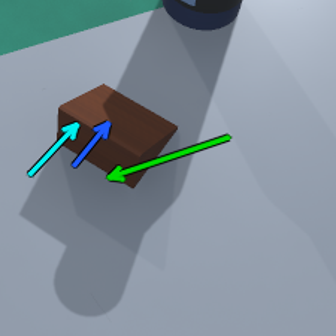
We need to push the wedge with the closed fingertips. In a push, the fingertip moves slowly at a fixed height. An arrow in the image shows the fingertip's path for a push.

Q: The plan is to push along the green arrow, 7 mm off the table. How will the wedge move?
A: It slides, and turns clockwise by about 30° (seen from above).

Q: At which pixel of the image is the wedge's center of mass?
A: [112, 132]

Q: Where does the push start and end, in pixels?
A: From [228, 137] to [109, 177]
